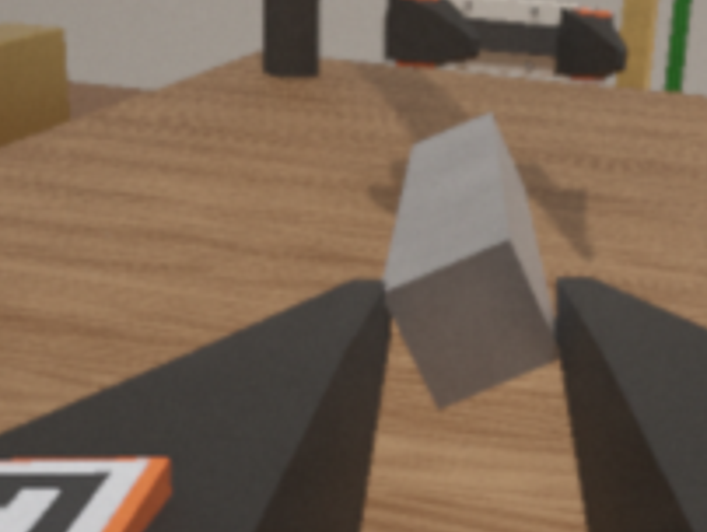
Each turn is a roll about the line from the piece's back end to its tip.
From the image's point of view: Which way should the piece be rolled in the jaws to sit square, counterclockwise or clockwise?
Clockwise
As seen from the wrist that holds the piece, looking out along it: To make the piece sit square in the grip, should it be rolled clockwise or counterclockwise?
Clockwise
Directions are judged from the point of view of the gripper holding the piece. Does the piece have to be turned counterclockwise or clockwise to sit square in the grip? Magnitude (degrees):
23° clockwise
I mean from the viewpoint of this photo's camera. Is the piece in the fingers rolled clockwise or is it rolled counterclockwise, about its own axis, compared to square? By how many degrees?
23° counterclockwise
